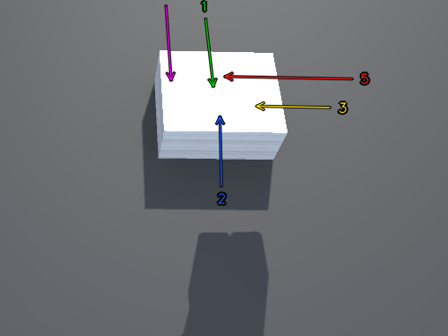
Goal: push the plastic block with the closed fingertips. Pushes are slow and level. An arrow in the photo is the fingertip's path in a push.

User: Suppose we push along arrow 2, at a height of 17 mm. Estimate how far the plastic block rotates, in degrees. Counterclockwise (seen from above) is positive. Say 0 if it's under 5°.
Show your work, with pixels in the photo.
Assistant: The push goes from (221, 186) to (220, 116).
In the photo, it goes mostly up.
The center of mass is at (216, 105). Projected to the push's height, it's at (218, 97).
The push's line passes through the center of mass.
Pushing up, through the center of mass, slides it with almost no turn.
Answer: 0
